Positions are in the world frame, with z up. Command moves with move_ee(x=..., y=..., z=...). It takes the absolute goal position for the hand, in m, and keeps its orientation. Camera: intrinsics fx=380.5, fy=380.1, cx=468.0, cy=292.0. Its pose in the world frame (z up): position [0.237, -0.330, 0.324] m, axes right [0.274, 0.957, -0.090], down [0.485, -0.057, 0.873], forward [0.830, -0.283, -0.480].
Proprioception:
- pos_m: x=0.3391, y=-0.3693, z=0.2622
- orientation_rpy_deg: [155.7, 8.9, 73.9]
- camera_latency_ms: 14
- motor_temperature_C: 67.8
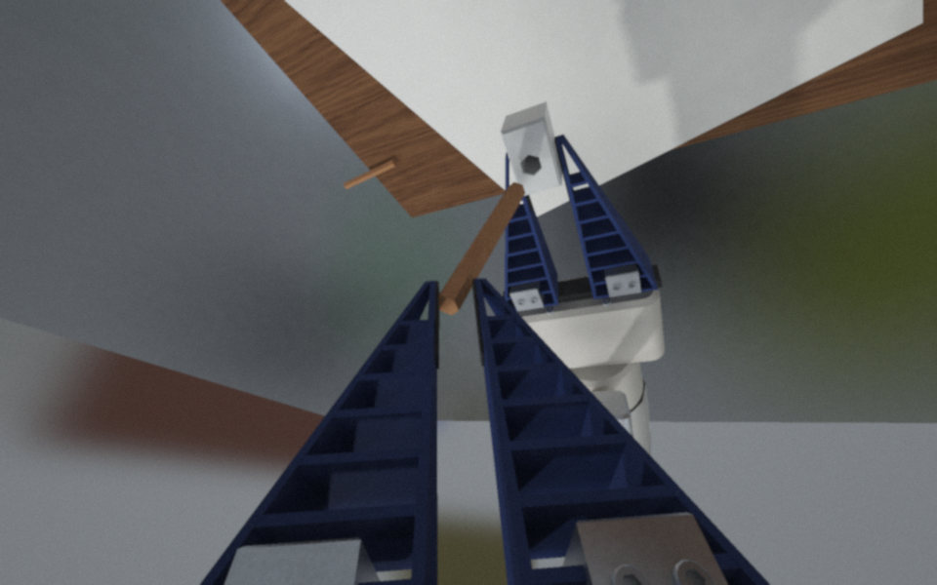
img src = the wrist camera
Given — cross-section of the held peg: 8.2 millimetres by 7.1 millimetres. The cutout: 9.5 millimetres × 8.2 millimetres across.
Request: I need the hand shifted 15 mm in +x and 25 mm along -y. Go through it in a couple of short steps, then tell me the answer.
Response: Now at x=0.3391, y=-0.3693, z=0.2622
Move by x=0.0150, y=-0.0250, z=0.0000
x: 0.3391 + 0.0150 = 0.3541
y: -0.3693 - 0.0250 = -0.3943
z: 0.2622 + 0.0000 = 0.2622
Final answer: move_ee(x=0.3541, y=-0.3943, z=0.2622)
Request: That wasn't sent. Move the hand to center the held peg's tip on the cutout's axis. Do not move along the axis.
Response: move_ee(x=0.3330, y=-0.3627, z=0.2600)
